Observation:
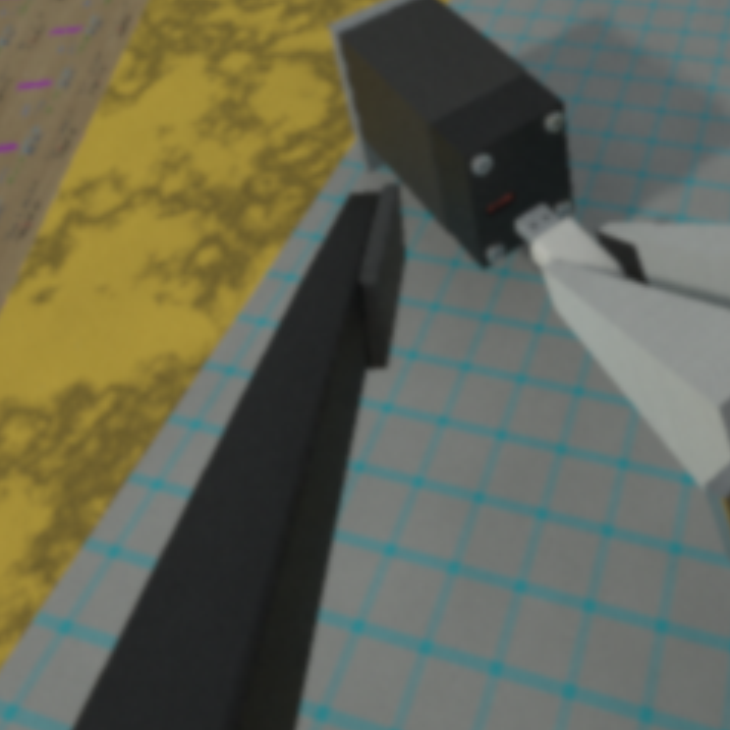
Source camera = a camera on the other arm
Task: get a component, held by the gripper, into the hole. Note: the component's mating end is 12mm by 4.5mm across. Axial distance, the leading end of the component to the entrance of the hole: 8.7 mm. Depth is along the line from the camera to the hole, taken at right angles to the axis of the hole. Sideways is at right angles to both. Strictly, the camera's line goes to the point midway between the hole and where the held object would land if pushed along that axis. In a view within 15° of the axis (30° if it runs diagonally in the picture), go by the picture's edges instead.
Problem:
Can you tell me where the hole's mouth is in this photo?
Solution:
(502, 204)
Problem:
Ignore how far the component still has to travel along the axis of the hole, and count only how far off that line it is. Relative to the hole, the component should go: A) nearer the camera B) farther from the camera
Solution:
A
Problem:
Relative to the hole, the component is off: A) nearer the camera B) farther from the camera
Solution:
B
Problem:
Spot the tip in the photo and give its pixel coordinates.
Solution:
(529, 216)
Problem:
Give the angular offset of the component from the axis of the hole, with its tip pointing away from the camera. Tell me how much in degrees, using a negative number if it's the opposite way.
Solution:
-4
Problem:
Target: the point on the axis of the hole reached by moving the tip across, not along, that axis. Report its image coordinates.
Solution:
(516, 219)
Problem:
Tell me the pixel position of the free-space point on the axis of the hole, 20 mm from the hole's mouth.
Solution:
(536, 239)
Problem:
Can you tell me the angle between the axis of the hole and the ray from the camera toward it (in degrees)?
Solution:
52
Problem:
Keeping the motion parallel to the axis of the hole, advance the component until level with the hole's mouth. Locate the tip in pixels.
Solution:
(515, 202)
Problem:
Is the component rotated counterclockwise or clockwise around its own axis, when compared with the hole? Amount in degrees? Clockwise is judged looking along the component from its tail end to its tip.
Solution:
Can't tell exactly from this view: probably between 27° clockwise and 7° counterclockwise. A closer look or another angle would help.
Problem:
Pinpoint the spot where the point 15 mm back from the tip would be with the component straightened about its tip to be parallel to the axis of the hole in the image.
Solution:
(556, 242)
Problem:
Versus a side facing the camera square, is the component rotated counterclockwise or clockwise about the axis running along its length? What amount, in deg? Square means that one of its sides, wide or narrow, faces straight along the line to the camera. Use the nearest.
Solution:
Can't tell exactly from this view: somewhere between 44° clockwise and 10° clockwise. A closer look or another angle would help.
